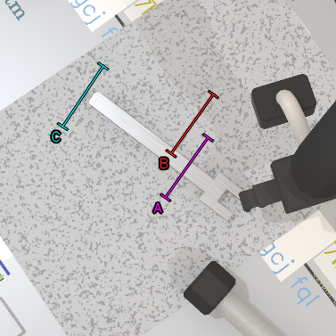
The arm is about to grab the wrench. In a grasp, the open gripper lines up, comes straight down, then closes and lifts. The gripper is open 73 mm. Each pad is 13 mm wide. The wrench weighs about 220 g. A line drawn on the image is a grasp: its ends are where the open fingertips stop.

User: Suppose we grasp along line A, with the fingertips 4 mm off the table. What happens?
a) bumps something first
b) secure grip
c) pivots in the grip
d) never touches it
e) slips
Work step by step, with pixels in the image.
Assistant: Open fingertips: (165, 197) and (208, 137)
Way in: clear.
The fingers overlap it by 5 mm from their tips.
Width at the pads: 15 mm
Once gripped, the pads press on it head-on.
Weight: about 220 g
Center of mass: (171, 157), 18 mm horizontally from the middle of where it's gripped
The pads can hold that.
Answer: b
